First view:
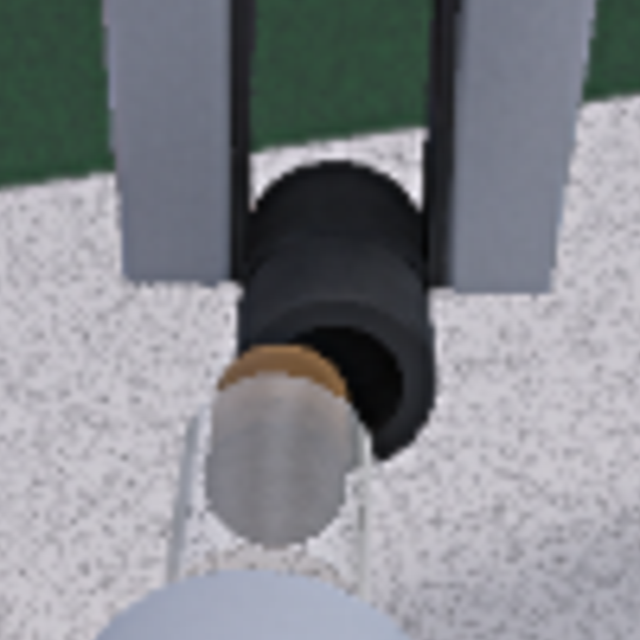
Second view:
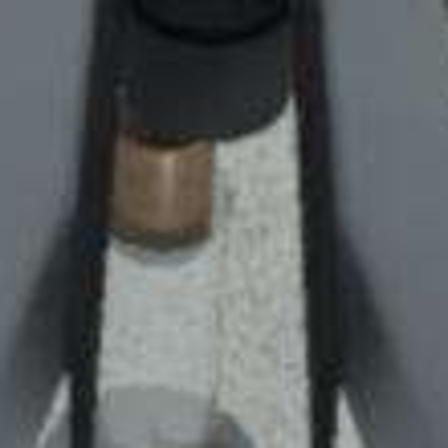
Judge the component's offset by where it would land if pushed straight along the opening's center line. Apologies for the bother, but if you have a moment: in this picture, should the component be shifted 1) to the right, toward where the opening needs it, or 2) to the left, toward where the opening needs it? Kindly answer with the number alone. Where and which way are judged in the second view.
1
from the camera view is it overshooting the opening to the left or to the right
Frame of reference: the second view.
to the left
